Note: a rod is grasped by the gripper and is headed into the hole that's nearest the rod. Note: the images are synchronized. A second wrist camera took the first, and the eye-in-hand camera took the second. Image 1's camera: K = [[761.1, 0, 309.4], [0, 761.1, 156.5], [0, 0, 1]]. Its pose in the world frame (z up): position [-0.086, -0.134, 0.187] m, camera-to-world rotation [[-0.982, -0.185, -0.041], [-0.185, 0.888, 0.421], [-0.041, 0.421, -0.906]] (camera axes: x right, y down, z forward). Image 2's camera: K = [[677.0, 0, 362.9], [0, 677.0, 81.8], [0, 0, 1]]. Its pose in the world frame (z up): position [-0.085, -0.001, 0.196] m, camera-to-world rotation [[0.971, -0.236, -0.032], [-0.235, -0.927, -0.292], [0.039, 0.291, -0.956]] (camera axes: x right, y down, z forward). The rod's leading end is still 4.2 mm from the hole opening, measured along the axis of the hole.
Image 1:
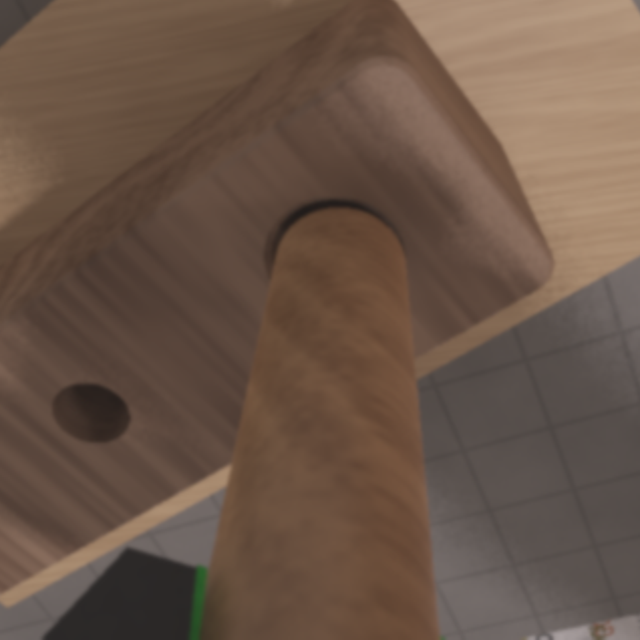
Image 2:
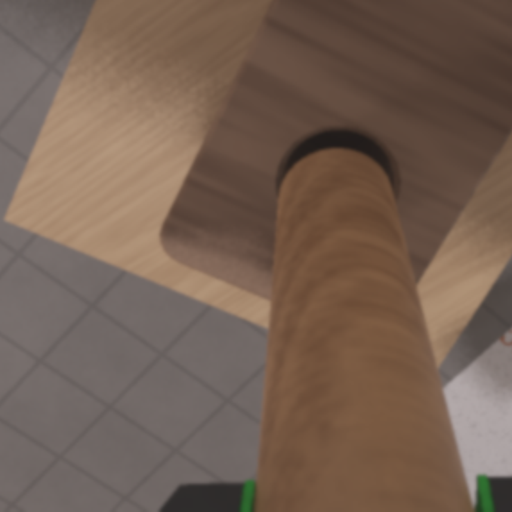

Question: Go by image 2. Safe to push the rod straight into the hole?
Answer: No. Swing the rod's back end 2.4° left, pivoting on its tip. Move the rod 1.6 mm towards the camera. Then slide it straight in.
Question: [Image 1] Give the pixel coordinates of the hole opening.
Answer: (334, 259)
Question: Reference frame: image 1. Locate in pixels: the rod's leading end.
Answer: (340, 265)
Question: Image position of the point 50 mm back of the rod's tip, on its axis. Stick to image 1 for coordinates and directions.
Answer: (326, 488)
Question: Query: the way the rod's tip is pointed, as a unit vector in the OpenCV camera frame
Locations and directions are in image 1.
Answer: [0.07, -0.38, 0.92]
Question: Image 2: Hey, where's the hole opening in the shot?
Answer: (338, 184)
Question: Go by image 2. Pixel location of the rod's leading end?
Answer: (335, 200)
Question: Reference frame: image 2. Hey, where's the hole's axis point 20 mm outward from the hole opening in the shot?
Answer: (338, 233)
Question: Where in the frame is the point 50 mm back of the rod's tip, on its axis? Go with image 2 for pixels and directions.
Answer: (352, 384)
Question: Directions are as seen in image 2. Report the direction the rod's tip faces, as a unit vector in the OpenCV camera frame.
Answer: [-0.08, -0.32, 0.95]
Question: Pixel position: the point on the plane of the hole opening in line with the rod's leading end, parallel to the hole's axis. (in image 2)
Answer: (335, 191)
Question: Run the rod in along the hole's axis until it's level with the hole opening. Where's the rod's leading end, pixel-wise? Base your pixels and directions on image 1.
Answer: (340, 253)
